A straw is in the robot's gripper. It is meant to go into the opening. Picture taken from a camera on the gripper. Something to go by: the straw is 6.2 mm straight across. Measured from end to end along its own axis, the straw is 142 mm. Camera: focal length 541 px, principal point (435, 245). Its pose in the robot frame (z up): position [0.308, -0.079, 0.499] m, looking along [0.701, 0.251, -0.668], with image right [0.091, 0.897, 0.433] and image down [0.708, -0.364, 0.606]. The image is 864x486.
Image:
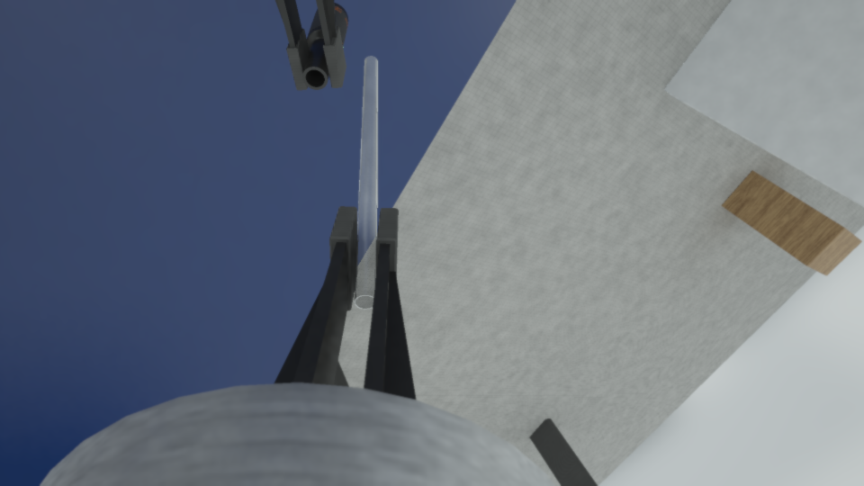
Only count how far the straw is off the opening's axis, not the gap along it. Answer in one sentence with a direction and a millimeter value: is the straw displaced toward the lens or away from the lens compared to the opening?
It is displaced 19 mm toward the lens.
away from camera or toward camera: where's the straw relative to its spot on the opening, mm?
toward camera, 19 mm
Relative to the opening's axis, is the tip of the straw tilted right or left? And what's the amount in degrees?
left, 3 degrees
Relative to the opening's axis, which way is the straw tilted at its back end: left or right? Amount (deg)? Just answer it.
right, 3 degrees
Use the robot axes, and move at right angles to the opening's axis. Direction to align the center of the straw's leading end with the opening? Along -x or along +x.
+x
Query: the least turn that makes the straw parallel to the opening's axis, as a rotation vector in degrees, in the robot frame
[3, 0, 0]
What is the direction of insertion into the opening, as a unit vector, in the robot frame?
[0.00, 0.41, -0.91]
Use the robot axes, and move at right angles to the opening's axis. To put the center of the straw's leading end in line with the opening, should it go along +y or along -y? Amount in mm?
-y, 26 mm
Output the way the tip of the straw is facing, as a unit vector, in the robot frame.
[-0.01, 0.37, -0.93]
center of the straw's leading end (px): (371, 62)
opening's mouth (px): (315, 78)
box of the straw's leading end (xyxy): [364, 55, 377, 68]
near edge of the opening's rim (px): (316, 70)
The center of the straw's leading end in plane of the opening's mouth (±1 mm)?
no
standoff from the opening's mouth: 6 mm
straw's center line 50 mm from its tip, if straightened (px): (363, 120)
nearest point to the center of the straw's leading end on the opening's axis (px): (313, 84)
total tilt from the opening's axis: 3 degrees
